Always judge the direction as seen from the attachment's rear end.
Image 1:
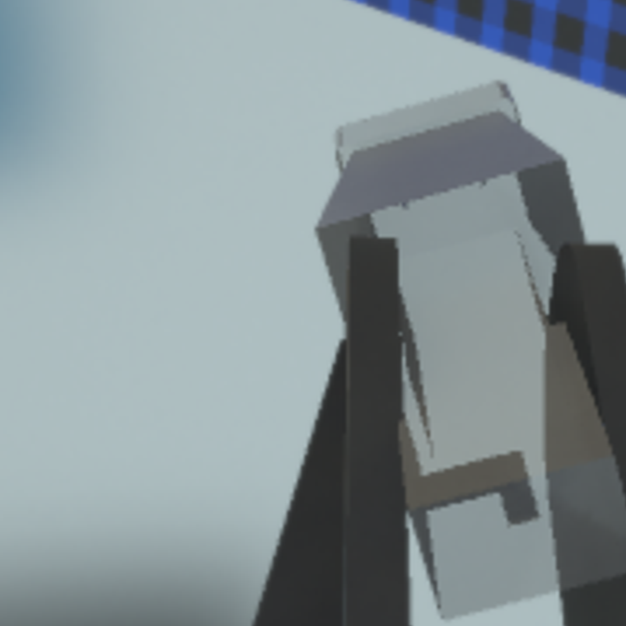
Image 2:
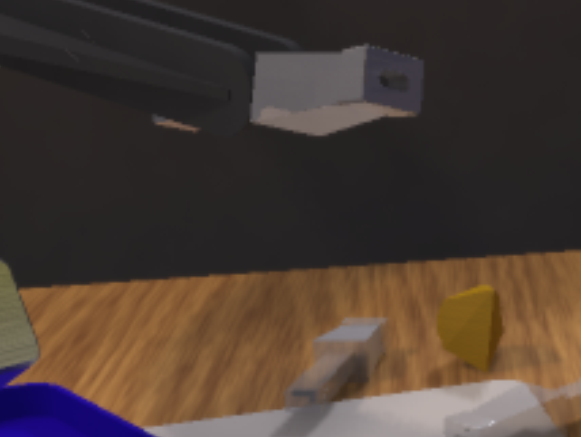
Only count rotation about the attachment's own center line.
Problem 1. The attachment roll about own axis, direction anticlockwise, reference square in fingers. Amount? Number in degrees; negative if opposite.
18
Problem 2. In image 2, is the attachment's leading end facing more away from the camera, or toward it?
Toward
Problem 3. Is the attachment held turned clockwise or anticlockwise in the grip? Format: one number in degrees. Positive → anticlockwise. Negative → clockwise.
18
